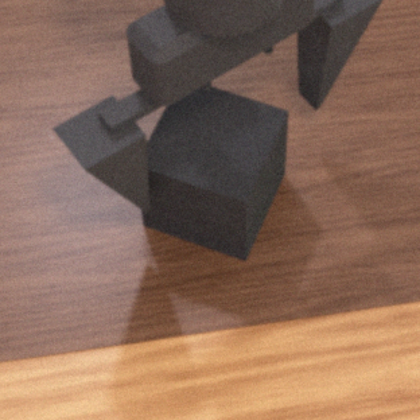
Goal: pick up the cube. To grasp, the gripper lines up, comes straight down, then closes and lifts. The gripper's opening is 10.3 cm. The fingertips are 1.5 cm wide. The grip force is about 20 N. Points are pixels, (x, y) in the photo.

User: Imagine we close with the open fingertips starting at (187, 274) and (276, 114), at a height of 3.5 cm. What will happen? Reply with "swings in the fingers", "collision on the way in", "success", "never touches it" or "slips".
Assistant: success
